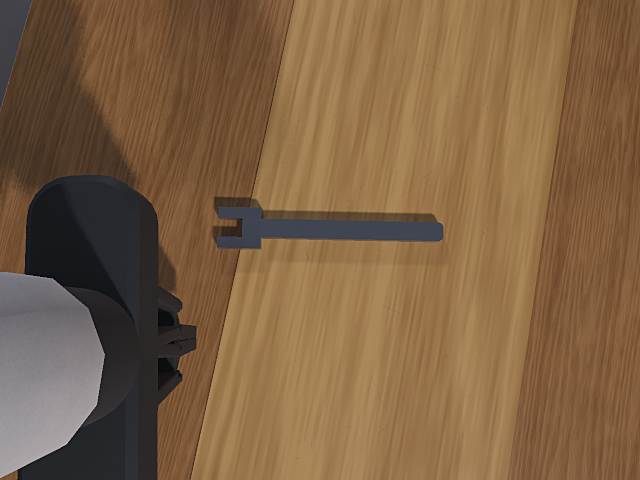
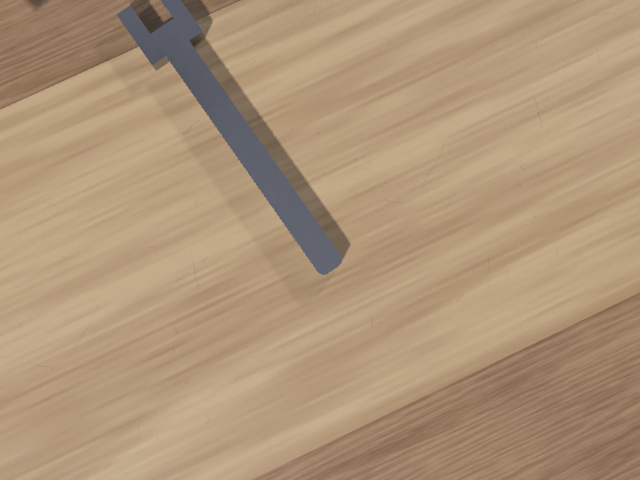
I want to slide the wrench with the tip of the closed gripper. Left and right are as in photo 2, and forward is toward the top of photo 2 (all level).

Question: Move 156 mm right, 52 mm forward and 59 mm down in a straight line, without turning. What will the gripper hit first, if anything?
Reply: The wrench
